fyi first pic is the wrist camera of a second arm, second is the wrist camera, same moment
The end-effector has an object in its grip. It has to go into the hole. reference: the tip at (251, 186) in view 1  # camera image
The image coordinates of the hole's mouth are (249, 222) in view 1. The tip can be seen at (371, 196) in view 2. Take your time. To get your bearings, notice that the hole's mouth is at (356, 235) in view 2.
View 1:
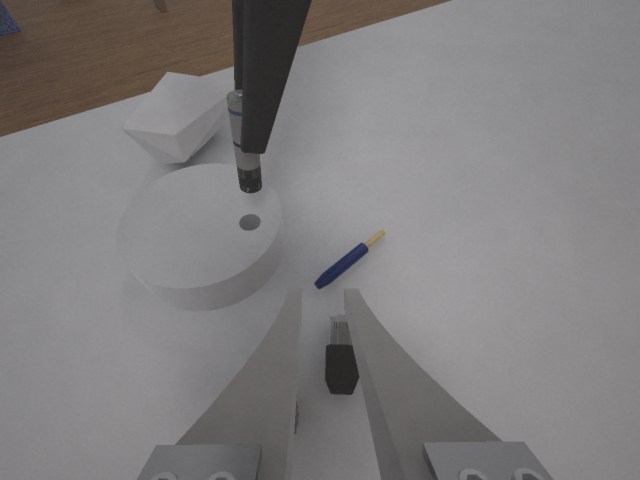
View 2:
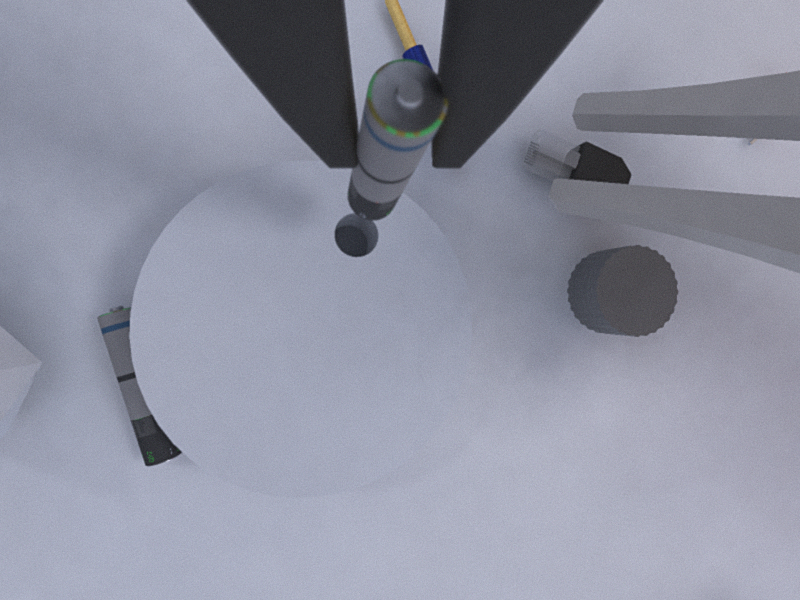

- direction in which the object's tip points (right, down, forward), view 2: [-0.15, 0.09, 0.98]
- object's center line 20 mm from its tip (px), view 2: (384, 163)
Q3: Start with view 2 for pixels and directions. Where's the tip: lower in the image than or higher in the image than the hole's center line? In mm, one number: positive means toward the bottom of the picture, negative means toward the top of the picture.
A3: -4.8
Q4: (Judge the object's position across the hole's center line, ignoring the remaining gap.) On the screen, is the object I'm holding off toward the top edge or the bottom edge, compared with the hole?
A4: top
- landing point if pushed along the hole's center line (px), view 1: (258, 220)
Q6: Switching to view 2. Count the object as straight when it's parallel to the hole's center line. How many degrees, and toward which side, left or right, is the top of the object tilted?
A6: 2 degrees, left
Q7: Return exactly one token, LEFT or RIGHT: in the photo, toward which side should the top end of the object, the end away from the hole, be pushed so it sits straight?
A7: RIGHT
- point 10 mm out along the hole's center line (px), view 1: (246, 210)
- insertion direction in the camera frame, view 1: [-0.02, 0.58, 0.81]
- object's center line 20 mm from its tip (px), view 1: (247, 150)
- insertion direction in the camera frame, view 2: [-0.19, 0.01, 0.98]
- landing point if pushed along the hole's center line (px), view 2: (358, 217)
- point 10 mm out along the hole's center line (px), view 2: (361, 229)
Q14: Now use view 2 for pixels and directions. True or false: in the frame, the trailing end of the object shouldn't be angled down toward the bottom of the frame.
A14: False
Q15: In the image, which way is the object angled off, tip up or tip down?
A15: Tip down
